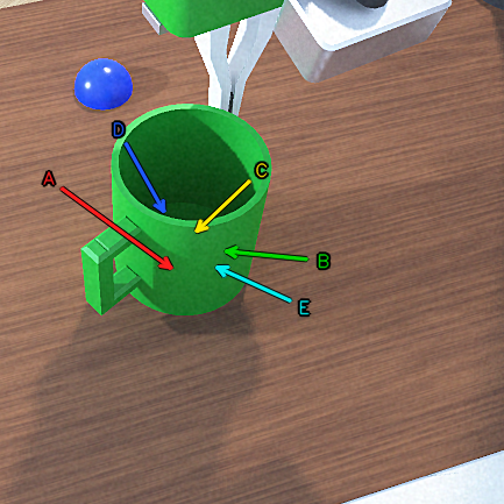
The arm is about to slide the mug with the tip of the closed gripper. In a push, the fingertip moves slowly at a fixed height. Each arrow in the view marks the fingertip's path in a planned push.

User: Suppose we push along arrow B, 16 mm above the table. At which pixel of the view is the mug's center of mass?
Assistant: (177, 226)

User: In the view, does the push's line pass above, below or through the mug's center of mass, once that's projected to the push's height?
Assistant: Through it

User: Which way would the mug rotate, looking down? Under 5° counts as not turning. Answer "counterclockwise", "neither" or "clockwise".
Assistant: neither
